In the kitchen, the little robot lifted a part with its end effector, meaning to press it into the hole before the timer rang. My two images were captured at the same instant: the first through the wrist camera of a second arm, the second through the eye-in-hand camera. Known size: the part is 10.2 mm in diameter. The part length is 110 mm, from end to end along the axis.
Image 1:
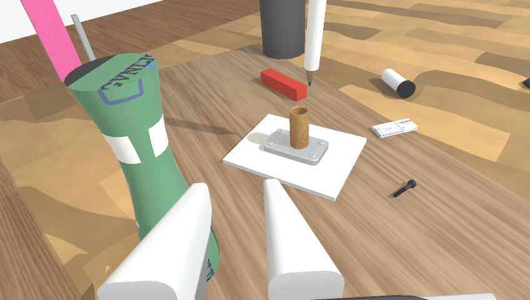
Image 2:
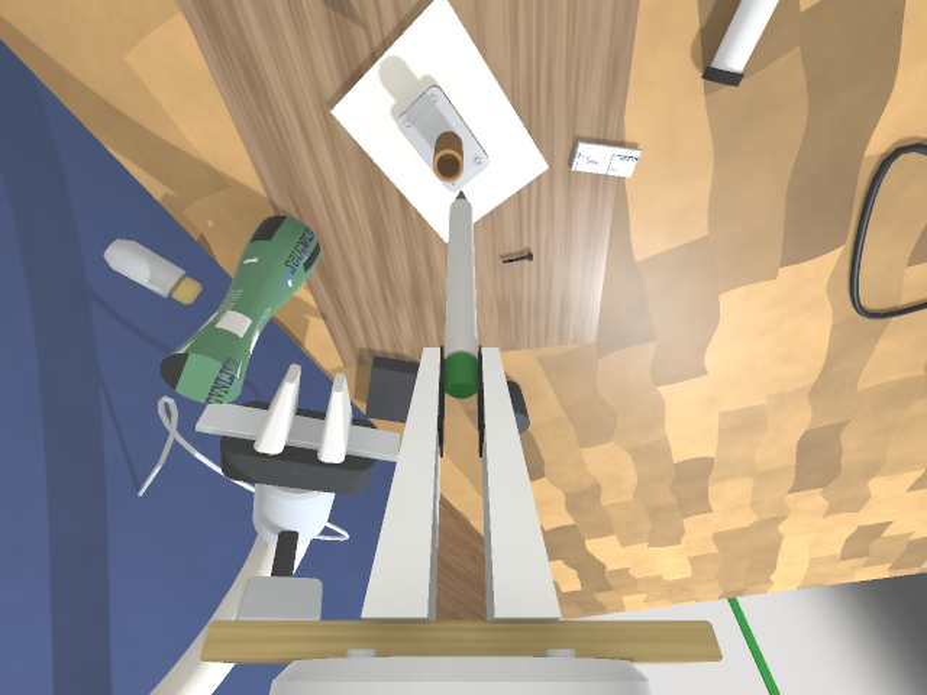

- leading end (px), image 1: (309, 85)
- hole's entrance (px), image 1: (299, 110)
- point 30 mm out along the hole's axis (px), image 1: (299, 74)
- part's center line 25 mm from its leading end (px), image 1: (312, 54)
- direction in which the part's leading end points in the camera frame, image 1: [0.02, 0.69, 0.72]
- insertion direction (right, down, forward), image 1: [0.07, 0.78, 0.62]
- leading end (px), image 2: (461, 191)
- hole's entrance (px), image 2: (448, 166)
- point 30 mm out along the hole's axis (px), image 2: (447, 188)
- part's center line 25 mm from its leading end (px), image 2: (461, 222)
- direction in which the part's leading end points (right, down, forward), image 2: [0.00, -0.77, 0.63]
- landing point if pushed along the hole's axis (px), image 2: (460, 175)
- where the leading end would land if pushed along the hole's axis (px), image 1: (309, 110)
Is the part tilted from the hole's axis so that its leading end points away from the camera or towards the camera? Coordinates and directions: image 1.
away
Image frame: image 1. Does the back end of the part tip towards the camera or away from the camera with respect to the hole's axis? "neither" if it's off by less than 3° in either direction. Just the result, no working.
towards
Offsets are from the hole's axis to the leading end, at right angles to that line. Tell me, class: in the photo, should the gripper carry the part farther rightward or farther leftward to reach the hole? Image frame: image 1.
It should carry it farther leftward.
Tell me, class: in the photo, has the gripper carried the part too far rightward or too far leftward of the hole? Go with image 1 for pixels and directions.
It has carried it too far rightward.
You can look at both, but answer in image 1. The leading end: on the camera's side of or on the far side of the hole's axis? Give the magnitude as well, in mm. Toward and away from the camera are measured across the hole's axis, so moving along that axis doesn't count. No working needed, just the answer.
0.9 mm to the camera's side
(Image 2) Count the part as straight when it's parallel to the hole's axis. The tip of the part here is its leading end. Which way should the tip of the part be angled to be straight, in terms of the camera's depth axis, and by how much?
Away from the camera, 9°
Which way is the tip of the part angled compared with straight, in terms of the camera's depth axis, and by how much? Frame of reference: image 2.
Toward the camera, 9°
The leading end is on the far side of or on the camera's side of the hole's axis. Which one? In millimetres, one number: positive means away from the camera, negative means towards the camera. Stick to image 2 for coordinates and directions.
4.2
